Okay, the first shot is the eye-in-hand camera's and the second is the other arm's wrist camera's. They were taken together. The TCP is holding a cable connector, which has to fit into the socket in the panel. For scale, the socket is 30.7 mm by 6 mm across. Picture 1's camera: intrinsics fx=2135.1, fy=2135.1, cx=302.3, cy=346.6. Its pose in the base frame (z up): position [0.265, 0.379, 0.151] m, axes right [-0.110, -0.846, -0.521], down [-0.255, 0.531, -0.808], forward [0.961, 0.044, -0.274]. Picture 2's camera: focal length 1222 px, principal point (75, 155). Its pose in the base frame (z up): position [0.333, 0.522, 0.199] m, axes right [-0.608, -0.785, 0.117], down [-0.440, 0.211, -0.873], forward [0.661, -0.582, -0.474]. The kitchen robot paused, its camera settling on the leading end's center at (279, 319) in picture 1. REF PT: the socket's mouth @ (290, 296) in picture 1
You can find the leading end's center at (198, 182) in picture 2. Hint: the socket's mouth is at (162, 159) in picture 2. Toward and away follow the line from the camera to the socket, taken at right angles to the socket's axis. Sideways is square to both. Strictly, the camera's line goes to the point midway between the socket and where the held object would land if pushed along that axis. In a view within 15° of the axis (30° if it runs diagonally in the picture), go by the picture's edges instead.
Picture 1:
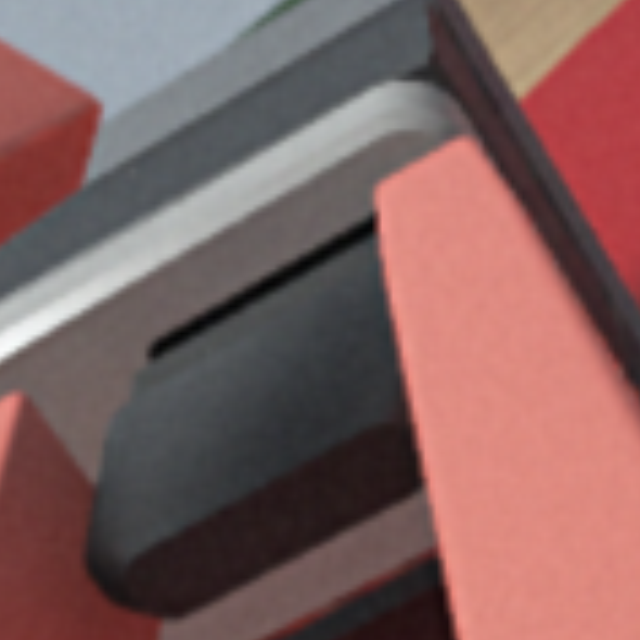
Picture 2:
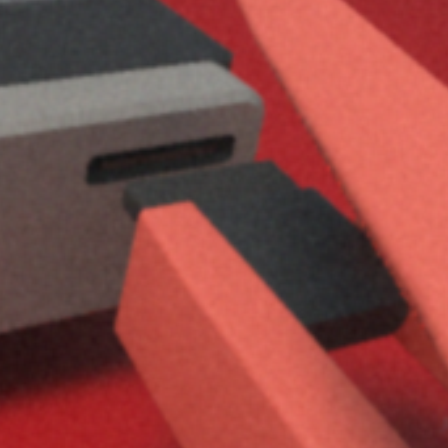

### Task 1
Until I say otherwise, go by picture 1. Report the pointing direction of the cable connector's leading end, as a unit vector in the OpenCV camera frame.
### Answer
[0.00, -0.40, 0.92]

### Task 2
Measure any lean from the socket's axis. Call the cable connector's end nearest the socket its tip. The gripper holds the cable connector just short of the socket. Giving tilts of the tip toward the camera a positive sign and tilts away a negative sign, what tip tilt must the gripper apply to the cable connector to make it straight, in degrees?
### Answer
-4°

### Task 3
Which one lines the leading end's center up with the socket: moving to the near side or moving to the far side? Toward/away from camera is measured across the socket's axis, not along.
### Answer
far side

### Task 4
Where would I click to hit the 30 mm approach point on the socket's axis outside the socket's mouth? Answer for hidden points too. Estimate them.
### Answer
(278, 409)

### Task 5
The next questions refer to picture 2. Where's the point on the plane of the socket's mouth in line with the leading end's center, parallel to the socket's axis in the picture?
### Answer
(164, 152)

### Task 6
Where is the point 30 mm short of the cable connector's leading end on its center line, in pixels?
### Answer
(304, 292)

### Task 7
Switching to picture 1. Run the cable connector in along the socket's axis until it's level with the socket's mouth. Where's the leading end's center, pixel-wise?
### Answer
(283, 283)

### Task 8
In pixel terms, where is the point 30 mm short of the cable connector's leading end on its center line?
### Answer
(276, 468)

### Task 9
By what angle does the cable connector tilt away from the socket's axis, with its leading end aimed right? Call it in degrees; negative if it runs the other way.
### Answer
-2

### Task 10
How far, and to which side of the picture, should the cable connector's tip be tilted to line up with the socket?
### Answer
2° to the right

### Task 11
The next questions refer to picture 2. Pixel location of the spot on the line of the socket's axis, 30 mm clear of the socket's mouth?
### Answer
(264, 250)

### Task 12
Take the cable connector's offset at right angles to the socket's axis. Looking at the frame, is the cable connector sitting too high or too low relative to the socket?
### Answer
Too high
